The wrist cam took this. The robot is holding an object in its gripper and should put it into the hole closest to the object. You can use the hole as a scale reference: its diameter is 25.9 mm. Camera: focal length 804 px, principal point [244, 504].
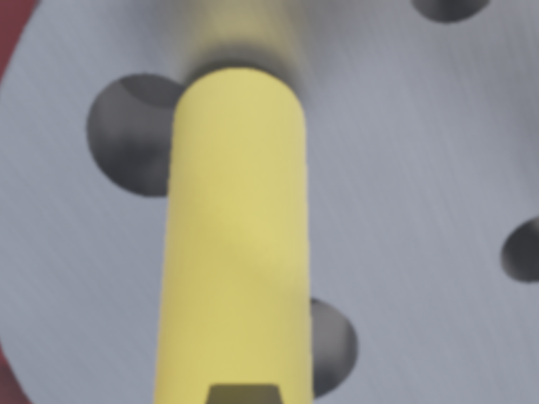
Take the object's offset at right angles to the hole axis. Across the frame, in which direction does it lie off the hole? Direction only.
right
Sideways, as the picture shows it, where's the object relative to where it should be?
Too far right
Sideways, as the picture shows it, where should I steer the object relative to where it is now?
Further left
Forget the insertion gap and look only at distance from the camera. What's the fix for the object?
Move it away from the camera.
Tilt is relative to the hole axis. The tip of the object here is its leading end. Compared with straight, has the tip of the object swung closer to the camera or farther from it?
closer
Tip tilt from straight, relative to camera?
13° toward the camera.
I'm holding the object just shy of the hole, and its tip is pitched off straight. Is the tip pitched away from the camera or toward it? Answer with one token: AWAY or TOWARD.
TOWARD
